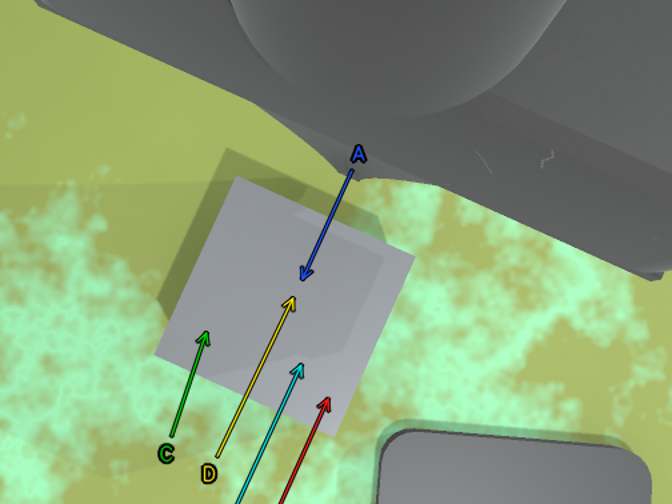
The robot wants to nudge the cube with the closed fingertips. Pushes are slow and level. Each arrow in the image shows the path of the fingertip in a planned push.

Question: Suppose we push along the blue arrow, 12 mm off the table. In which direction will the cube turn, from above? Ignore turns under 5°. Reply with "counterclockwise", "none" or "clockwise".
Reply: none
